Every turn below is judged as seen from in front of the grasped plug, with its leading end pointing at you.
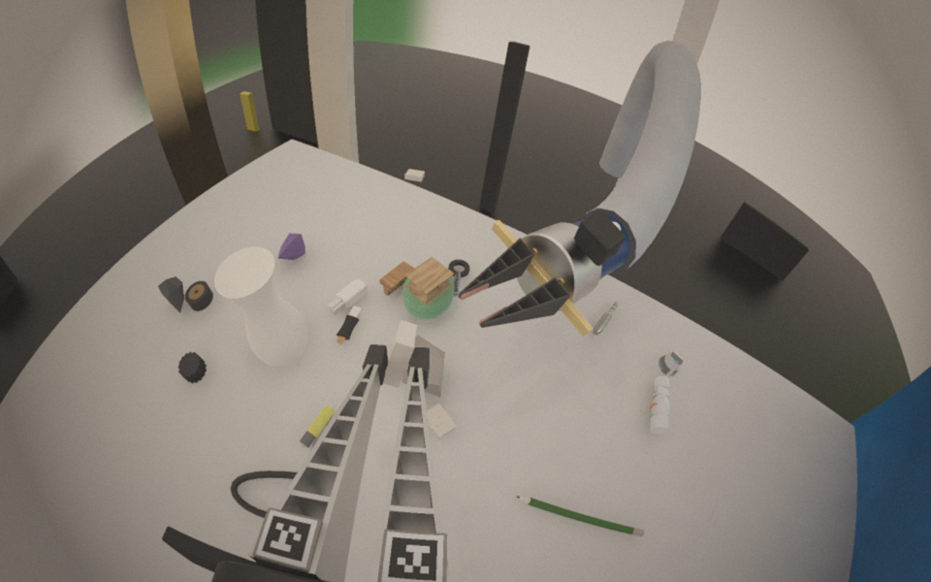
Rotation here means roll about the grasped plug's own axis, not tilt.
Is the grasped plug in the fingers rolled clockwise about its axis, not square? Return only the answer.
No
